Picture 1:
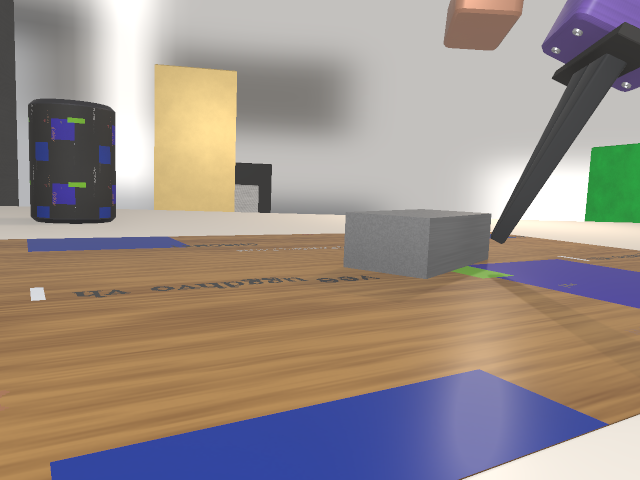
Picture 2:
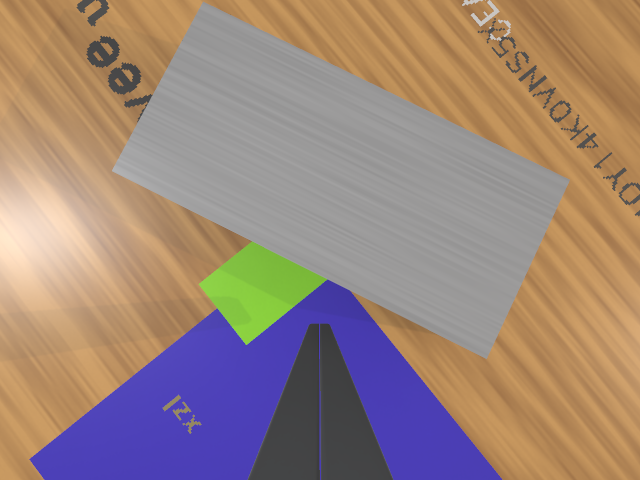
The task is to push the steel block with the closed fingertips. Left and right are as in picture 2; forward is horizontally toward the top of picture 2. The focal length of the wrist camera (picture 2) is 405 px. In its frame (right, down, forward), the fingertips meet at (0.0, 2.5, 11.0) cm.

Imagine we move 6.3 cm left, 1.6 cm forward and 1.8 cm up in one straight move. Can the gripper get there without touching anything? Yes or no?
Yes

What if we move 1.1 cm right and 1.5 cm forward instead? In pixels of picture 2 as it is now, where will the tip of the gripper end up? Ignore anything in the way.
(361, 278)
